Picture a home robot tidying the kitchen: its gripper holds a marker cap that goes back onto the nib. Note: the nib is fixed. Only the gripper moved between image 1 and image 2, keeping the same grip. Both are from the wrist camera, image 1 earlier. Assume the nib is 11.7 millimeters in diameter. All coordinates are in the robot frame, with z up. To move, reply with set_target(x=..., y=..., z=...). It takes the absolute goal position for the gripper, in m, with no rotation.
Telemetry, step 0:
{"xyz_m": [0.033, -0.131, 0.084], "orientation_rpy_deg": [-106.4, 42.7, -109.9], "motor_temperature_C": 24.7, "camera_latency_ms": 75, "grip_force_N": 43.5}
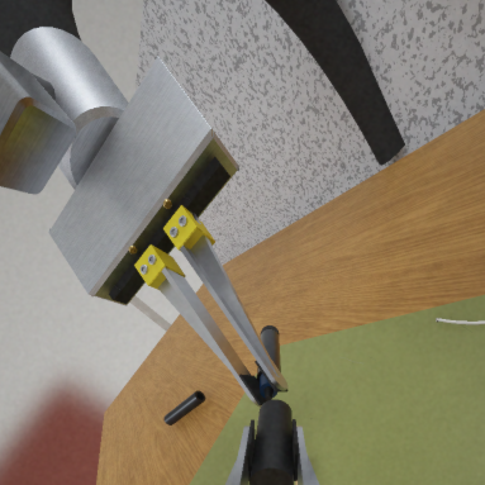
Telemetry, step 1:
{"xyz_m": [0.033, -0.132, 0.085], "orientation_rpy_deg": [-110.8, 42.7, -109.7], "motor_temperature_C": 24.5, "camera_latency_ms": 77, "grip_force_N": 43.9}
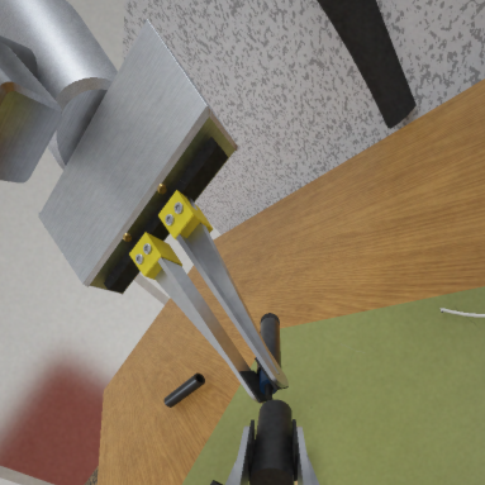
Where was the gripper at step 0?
[0.033, -0.131, 0.084]
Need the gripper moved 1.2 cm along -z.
set_target(x=0.033, y=-0.132, z=0.073)
